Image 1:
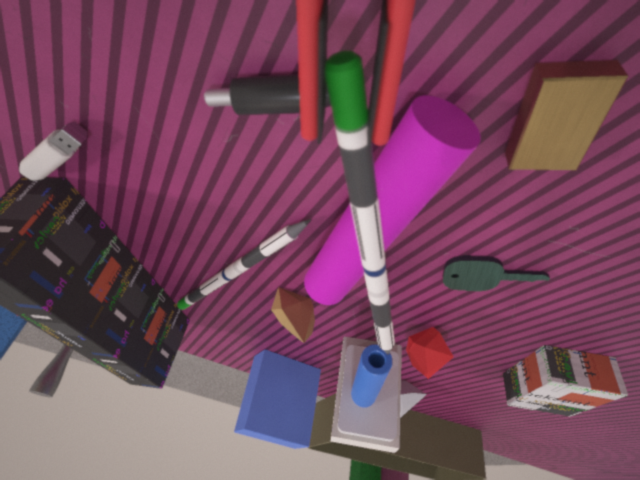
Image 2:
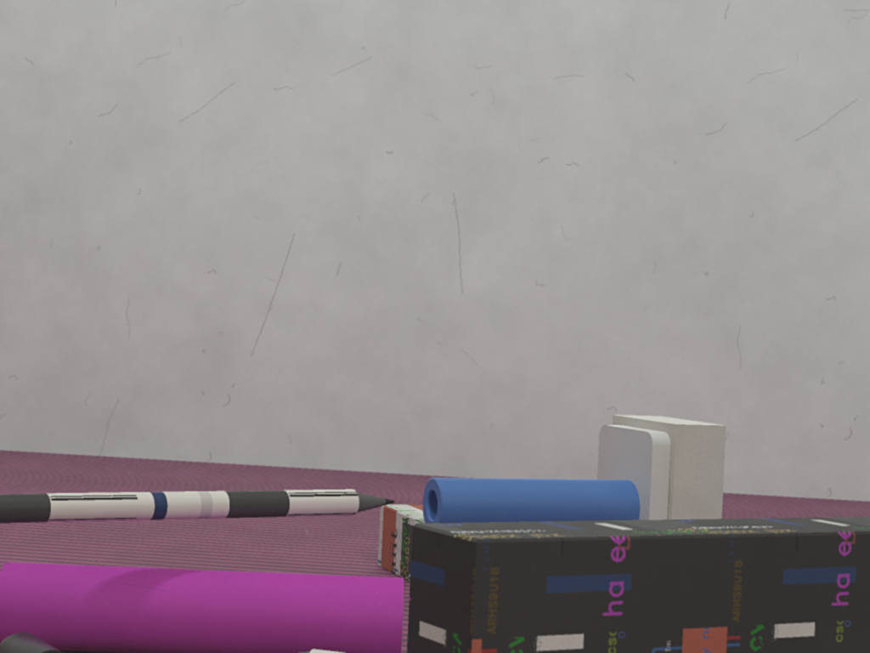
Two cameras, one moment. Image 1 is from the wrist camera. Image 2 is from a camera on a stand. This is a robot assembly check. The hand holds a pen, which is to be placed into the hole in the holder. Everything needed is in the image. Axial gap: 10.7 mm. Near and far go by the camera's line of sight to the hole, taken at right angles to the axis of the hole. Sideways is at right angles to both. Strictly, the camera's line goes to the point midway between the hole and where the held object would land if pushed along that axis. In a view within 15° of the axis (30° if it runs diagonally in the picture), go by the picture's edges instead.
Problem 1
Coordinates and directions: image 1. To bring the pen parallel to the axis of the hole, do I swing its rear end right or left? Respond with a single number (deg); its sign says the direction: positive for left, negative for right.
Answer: -12
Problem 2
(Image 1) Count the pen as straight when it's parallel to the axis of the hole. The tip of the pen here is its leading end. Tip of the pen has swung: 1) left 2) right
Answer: 2
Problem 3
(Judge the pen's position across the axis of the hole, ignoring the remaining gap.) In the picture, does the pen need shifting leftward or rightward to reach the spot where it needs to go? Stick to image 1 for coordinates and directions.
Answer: It needs shifting leftward.
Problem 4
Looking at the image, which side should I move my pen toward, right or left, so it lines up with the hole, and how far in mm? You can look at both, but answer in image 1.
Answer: Left, 4 mm
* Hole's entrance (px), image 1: (376, 359)
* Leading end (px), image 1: (388, 354)
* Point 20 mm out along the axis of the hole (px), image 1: (382, 344)
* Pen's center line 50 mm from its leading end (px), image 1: (380, 305)
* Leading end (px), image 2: (393, 501)
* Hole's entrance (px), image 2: (431, 505)
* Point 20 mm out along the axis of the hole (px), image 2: (369, 504)
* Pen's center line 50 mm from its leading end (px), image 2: (245, 504)
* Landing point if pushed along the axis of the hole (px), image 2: (427, 501)
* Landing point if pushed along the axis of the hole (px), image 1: (384, 361)
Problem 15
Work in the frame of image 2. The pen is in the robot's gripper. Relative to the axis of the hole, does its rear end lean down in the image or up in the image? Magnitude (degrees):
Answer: Down, 1°
